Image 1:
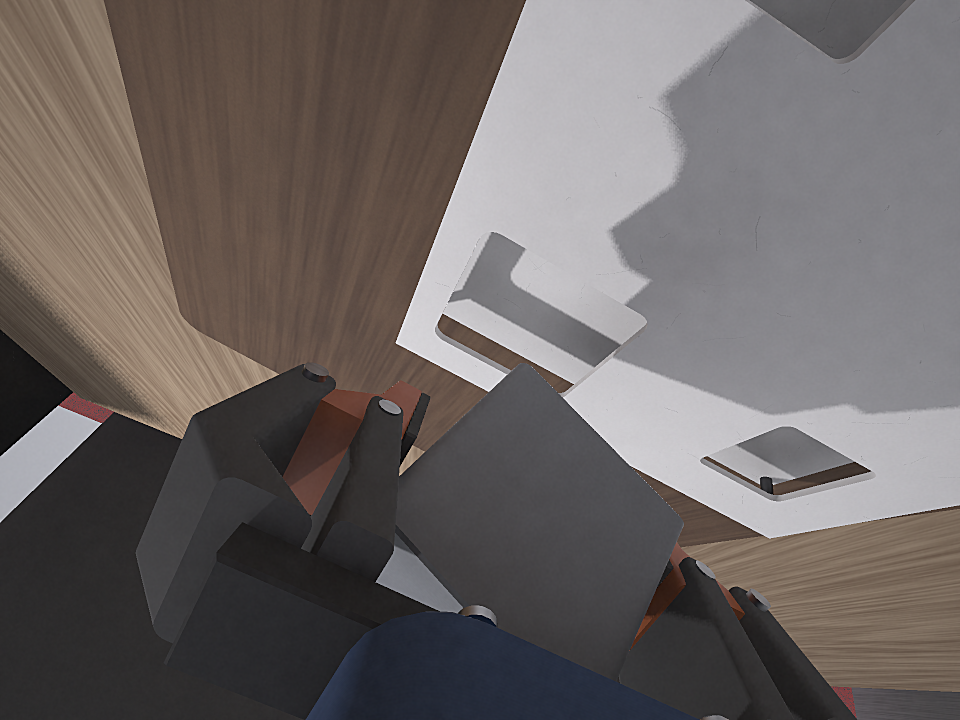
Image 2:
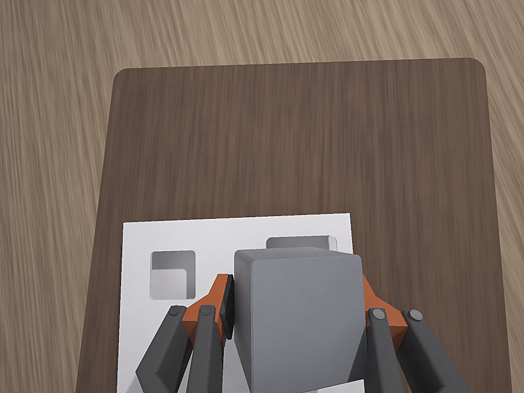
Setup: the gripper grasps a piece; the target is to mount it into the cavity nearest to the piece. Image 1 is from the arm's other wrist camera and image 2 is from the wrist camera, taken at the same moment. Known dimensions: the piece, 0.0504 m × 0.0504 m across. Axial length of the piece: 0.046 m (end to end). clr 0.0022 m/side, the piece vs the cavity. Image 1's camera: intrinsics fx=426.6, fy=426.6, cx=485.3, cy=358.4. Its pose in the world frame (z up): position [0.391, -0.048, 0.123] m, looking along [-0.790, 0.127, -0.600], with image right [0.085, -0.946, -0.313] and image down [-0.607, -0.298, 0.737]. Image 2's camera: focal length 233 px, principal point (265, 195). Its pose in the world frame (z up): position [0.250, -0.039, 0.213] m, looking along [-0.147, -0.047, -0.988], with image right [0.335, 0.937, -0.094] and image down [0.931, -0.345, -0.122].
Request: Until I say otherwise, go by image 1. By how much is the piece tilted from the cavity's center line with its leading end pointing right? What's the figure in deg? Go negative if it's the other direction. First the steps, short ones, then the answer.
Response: Leading end at (548, 469)
30 mm back along its center line: (479, 559)
If it were straight, that would be at (518, 588)
The difference has a component of 46.3 px left
At about 4.53 px/mm, that's 46.3 / 4.53 = 10.2 mm
Its back end leans asin(10.2 / 30) = 20° that way, so its leading end points right
Answer: 20
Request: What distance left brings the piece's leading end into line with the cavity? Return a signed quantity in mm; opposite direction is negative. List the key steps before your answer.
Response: Leading end at (548, 469), cavity at (528, 329)
Gap along the axis ≈ 43.2 mm
Pushed straight in, it lands at (578, 351)
Its miss has a component of 54.2 px right
Scale that way ≈ 3.08 px/mm
Offset = 54.2 / 3.08 = 17.6 mm
Answer: 17.6
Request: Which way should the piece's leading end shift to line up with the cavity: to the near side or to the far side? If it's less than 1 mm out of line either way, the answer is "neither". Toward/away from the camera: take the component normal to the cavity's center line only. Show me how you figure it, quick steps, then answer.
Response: Leading end at (548, 469), cavity at (528, 329)
Gap along the axis ≈ 43.2 mm
Pushed straight in, it lands at (578, 351)
Its miss has a component of 7.3 px to the far side
Scale that way ≈ 2.06 px/mm
Offset = 7.3 / 2.06 = 3.5 mm
Answer: near side
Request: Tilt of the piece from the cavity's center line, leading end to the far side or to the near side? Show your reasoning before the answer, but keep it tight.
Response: If it were straight, the piece would be seen about 64° from end-on
It's seen about 58° from end-on
Its back end leans 64 - 58 = 6° to the near side, so its leading end points to the far side
Answer: far side
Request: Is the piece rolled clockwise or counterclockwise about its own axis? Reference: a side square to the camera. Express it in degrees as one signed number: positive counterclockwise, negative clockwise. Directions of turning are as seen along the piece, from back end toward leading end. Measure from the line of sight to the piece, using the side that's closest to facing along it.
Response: -13
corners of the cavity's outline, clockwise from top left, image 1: (485, 225), (654, 322), (558, 401), (431, 334)
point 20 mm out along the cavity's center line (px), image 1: (511, 375)
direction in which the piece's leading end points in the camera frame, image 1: [0.61, -0.52, 0.60]
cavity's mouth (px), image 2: (302, 272)
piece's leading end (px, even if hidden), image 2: (276, 291)
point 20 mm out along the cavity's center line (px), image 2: (304, 278)
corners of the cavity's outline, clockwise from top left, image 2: (265, 237), (336, 235), (342, 310), (268, 310)
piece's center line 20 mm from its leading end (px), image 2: (289, 302)
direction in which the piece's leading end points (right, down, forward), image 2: [-0.27, 0.13, 0.95]
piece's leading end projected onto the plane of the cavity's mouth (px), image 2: (279, 275)
